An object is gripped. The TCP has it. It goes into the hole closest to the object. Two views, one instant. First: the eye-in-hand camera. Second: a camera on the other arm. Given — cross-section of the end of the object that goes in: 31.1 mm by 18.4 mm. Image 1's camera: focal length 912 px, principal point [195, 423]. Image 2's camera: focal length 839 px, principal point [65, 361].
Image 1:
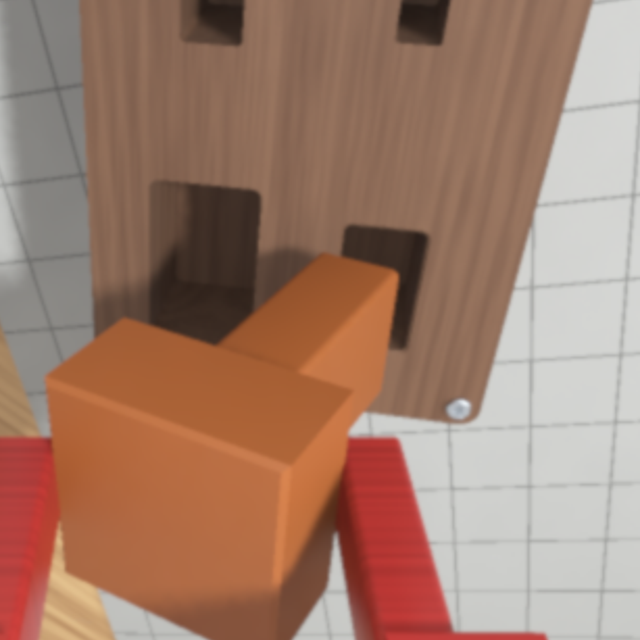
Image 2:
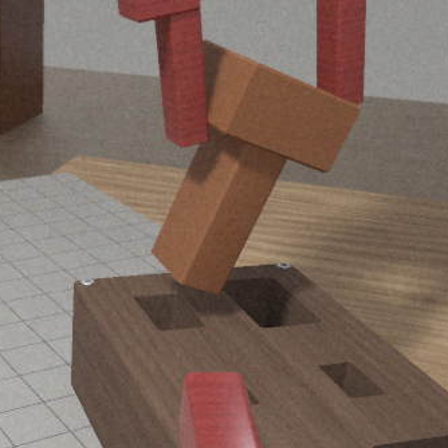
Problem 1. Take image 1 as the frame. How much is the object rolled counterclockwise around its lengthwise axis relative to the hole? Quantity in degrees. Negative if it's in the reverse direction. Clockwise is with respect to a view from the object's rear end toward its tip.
1.7

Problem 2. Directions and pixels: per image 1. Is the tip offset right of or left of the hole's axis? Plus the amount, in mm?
left, 5.2 mm

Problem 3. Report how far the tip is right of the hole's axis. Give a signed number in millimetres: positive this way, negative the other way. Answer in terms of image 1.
-5.2

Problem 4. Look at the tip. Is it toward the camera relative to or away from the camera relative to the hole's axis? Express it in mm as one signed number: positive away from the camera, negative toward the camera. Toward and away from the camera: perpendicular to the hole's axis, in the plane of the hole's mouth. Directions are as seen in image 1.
0.4

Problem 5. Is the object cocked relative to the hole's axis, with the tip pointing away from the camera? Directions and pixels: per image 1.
yes

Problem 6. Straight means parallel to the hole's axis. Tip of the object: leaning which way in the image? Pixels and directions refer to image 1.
Right

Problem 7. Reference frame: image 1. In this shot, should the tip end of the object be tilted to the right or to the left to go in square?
It should be tilted to the left.

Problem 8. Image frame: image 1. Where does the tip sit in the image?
[350, 325]

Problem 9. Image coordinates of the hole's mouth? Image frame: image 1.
[376, 291]

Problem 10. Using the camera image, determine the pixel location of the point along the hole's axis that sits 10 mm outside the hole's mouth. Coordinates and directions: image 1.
[374, 313]

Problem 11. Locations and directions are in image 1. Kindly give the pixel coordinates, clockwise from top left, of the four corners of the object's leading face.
[318, 250], [399, 271], [380, 395], [307, 372]

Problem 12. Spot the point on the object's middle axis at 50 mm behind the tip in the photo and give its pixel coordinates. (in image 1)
[242, 440]

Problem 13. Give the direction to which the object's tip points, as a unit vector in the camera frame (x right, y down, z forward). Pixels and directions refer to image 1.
[0.52, -0.50, 0.69]

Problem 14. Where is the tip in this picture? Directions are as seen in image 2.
[184, 272]

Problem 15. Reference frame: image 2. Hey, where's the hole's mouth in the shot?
[169, 310]

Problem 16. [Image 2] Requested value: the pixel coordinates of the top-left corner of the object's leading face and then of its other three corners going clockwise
[149, 250], [188, 262], [221, 295], [179, 283]

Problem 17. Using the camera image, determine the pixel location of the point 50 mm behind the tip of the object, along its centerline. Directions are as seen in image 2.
[243, 148]

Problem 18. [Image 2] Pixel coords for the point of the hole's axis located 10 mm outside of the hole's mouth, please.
[171, 286]

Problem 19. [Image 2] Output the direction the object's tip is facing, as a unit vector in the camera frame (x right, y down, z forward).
[-0.37, 0.85, 0.39]

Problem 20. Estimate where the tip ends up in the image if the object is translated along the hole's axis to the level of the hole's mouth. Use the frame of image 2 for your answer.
[180, 307]

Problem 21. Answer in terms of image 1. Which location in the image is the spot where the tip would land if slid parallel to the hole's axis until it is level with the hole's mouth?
[353, 292]

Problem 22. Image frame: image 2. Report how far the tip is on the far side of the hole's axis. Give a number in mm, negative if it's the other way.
2.8

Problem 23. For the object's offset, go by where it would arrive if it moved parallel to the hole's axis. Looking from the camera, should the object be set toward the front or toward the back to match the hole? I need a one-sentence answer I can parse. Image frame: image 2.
It should be set toward the front.

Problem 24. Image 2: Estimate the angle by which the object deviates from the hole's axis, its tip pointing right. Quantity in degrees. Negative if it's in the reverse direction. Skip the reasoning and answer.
-19.2

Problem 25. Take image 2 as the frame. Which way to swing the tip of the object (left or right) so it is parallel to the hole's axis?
right
